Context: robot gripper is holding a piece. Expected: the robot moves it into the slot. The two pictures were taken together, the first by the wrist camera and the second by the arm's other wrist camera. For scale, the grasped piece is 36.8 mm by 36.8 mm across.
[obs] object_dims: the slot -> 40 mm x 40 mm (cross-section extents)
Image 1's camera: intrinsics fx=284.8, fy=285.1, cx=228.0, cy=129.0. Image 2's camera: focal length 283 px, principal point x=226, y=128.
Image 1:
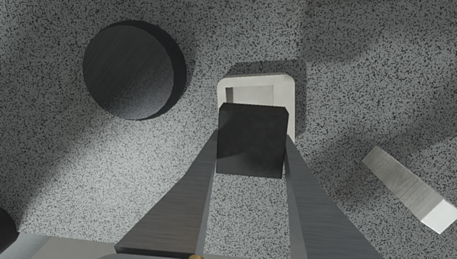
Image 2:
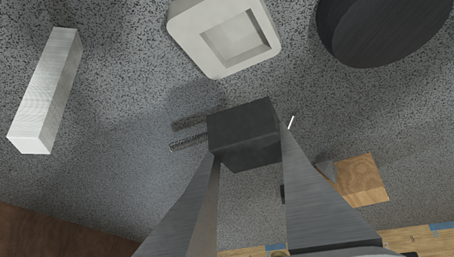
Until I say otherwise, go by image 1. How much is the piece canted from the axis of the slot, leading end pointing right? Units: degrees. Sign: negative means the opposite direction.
2
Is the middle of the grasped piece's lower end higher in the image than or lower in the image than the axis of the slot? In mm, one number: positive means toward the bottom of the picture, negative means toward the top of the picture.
-1
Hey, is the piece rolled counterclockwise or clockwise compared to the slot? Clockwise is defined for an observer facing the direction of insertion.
clockwise
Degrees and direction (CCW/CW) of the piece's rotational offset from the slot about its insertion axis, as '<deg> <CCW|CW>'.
7 CW
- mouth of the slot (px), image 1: x=250, y=109
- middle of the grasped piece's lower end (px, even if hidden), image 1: x=251, y=133
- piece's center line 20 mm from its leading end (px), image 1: x=251, y=143
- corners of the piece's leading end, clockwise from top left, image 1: x=224, y=103, x=283, y=107, x=277, y=162, x=221, y=158
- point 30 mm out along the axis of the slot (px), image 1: x=250, y=118
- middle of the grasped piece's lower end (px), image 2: x=246, y=121
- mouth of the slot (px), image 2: x=236, y=41
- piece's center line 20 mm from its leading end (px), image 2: x=251, y=150
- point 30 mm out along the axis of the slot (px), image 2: x=240, y=71
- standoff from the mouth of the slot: 70 mm
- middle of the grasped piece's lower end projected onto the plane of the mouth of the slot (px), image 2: x=237, y=42
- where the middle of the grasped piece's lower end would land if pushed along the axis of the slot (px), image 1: x=250, y=108
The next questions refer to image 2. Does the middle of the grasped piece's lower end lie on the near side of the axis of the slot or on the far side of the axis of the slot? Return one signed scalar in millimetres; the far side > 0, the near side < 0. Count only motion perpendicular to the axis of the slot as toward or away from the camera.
1
